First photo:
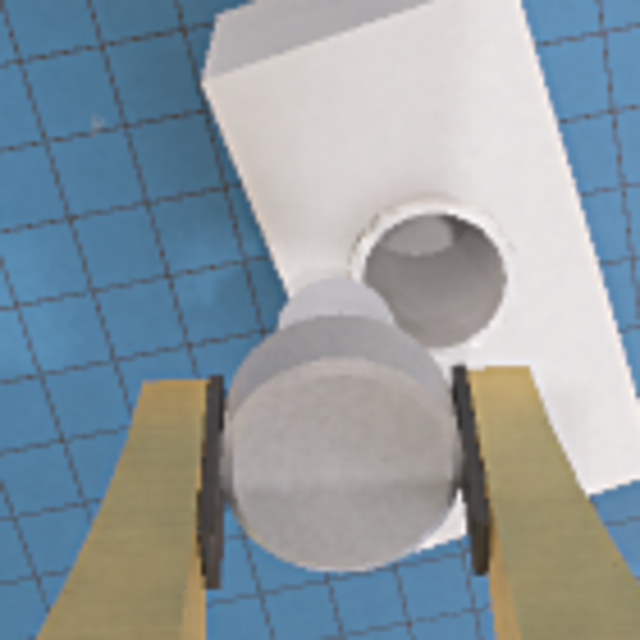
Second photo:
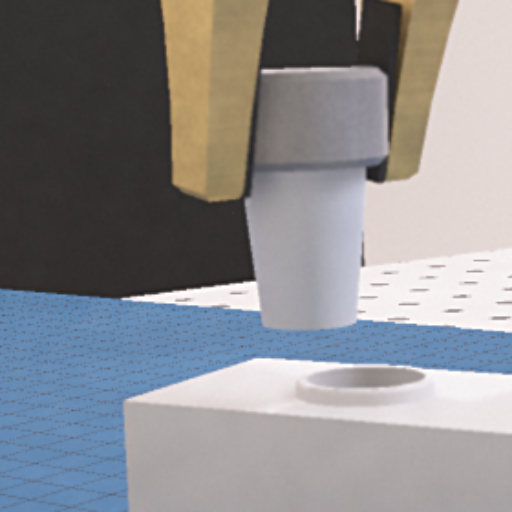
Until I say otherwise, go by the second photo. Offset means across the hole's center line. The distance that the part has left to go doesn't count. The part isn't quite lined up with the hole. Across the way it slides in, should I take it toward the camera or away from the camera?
away

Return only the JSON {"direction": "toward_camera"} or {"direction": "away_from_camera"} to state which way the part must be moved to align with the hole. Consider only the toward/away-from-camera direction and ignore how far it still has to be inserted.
{"direction": "away_from_camera"}

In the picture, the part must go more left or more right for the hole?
More right
